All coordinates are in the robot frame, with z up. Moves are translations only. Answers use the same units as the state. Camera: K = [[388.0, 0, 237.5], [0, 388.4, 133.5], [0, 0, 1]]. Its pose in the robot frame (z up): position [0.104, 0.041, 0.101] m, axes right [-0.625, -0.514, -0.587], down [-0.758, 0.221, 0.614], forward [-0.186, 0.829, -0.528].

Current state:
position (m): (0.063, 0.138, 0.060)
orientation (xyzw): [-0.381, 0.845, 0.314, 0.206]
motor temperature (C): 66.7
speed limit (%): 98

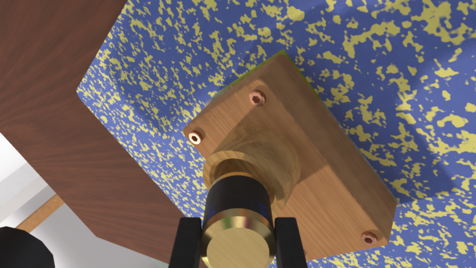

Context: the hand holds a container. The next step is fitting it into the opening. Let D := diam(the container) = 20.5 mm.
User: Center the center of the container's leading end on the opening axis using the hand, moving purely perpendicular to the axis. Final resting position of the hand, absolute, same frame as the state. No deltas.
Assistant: (0.063, 0.138, 0.060)
